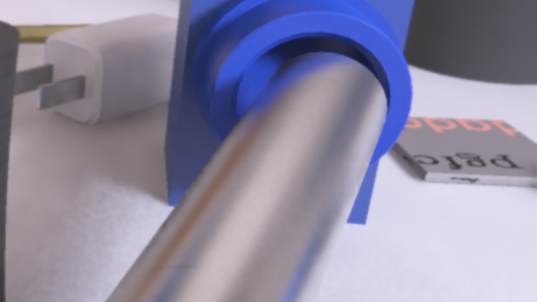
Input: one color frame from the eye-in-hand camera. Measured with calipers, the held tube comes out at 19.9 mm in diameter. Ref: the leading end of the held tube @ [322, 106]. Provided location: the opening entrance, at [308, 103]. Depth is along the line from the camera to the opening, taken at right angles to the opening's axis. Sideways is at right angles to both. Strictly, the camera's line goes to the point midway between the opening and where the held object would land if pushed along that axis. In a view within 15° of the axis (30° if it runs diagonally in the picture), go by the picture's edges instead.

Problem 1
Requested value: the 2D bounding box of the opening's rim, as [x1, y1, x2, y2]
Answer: [237, 38, 383, 165]

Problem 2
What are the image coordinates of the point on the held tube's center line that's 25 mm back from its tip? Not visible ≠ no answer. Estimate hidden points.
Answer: [287, 168]

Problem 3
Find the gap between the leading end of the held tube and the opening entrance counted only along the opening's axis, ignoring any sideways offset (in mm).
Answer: 3.8

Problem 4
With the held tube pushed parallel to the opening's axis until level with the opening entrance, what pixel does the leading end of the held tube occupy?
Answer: [317, 99]

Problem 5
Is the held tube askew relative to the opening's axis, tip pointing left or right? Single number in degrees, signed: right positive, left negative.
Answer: +20

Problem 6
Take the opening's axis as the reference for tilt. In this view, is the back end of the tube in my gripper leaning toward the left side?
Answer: Yes

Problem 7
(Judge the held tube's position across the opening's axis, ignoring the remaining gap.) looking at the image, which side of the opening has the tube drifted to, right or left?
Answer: right

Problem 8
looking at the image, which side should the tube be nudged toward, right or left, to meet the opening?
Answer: left
